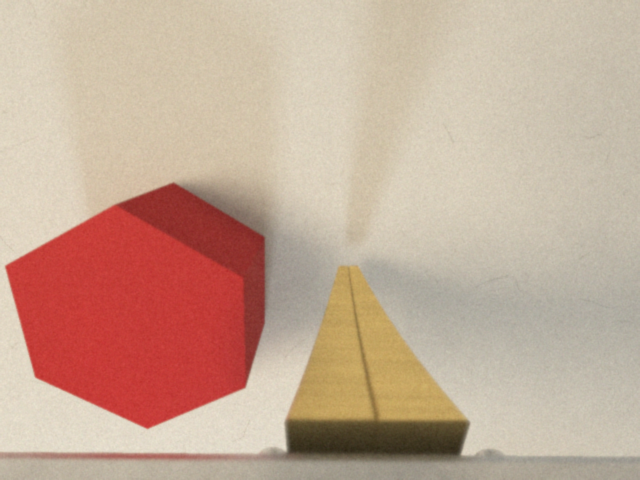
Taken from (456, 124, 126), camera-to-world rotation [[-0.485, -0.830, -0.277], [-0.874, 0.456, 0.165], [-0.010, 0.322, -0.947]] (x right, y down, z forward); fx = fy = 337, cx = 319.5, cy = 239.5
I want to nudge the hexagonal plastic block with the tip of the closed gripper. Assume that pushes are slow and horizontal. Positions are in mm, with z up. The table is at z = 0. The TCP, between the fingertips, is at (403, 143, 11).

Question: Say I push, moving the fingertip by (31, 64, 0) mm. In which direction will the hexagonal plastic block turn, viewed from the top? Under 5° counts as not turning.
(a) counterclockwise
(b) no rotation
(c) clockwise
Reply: b

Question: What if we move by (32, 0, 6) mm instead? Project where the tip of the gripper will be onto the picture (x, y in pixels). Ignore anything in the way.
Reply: (304, 213)
